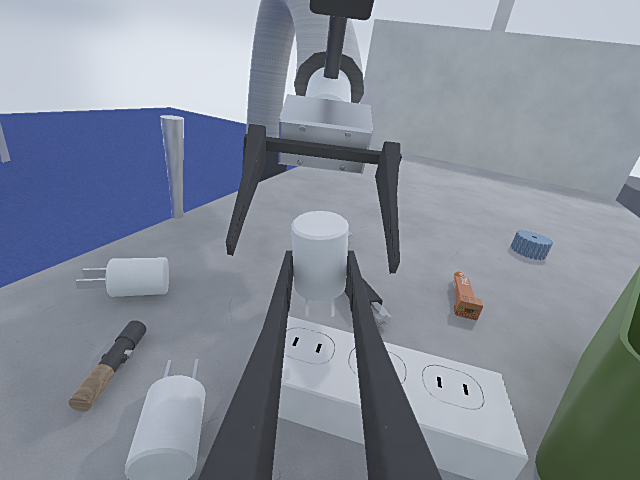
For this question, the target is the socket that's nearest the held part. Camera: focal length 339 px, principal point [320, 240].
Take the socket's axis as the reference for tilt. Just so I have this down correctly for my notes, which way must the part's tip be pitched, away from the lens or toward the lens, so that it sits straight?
Toward

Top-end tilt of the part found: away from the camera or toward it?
The top end is tilted 5° toward the camera.

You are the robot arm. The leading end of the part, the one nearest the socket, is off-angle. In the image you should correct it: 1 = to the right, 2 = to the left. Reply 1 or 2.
2

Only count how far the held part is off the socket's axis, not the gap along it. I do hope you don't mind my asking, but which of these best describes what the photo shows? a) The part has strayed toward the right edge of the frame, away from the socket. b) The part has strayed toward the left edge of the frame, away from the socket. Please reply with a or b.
a

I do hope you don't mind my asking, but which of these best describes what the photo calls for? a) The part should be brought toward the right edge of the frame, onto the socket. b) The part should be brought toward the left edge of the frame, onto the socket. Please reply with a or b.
b

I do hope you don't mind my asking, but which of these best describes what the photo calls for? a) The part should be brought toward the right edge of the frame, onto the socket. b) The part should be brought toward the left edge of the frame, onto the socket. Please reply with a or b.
b

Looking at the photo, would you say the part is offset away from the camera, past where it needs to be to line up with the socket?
Yes

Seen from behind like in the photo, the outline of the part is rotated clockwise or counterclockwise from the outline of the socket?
counterclockwise

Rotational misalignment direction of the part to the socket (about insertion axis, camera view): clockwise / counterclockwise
counterclockwise
